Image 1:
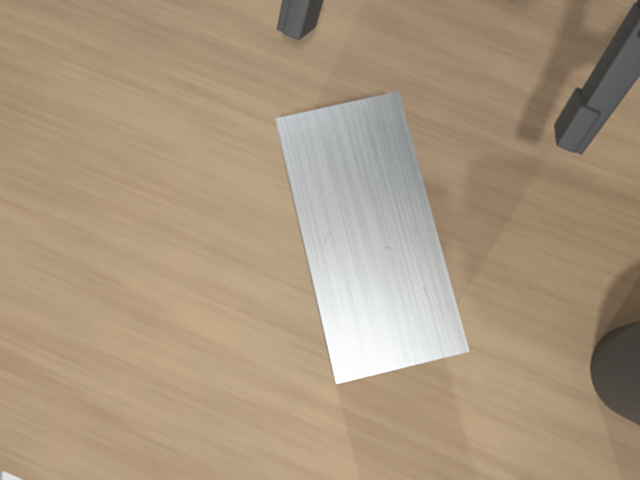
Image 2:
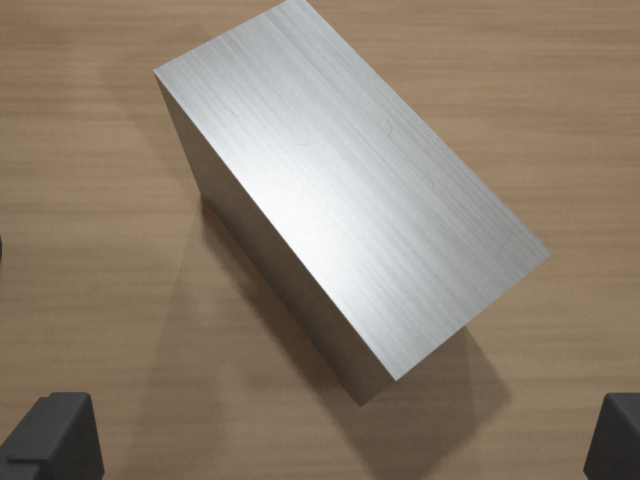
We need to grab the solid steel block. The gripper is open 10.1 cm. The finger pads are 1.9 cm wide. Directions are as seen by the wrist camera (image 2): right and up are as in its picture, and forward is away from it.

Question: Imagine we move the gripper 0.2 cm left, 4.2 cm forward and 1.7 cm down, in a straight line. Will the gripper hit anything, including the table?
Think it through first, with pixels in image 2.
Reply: Path of the gripper's tip: (349, 433) to (335, 438)
Height above the table: 6.3 cm to 1.8 cm
Nothing is in the way.
Answer: No
